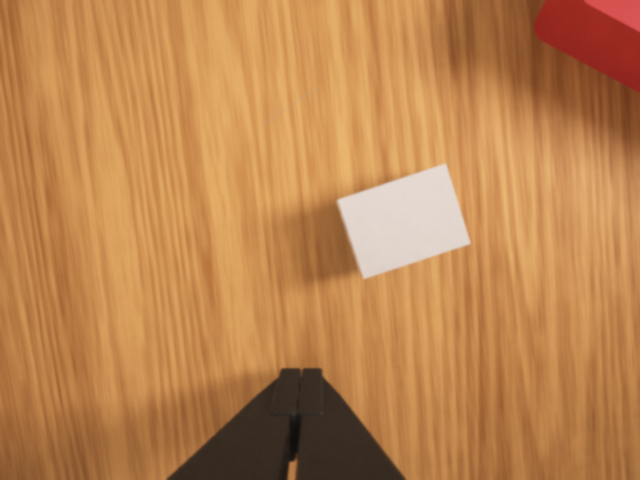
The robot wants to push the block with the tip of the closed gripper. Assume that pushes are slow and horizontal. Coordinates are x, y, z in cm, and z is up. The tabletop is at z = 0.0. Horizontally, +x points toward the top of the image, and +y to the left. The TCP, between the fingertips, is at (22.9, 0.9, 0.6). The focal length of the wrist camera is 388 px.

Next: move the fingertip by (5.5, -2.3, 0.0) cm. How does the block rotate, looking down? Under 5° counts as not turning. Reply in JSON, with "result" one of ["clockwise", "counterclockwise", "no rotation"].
{"result": "clockwise"}
